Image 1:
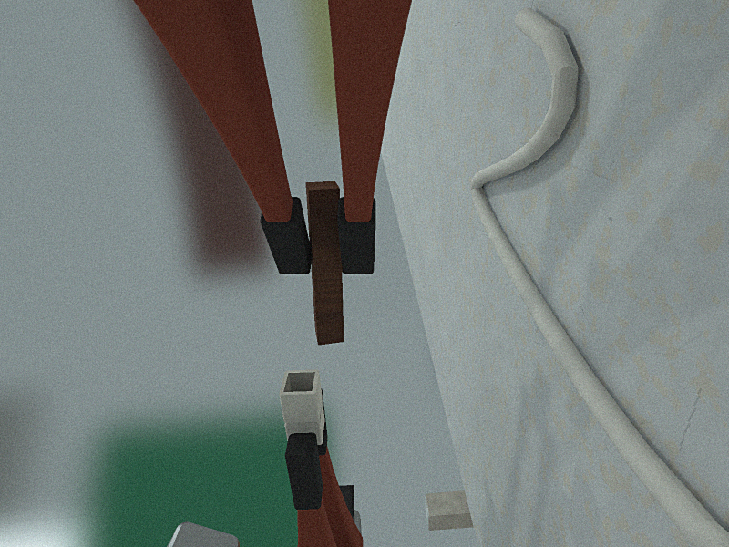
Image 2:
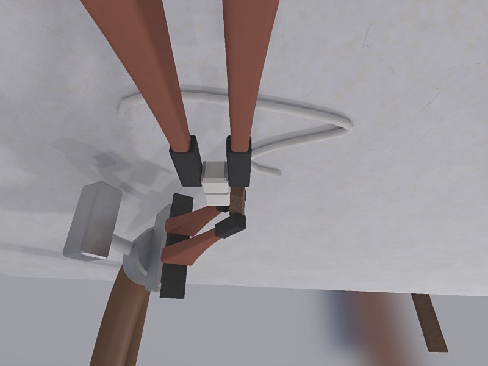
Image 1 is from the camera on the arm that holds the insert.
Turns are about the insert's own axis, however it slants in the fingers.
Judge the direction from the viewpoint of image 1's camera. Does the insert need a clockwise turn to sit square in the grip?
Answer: yes
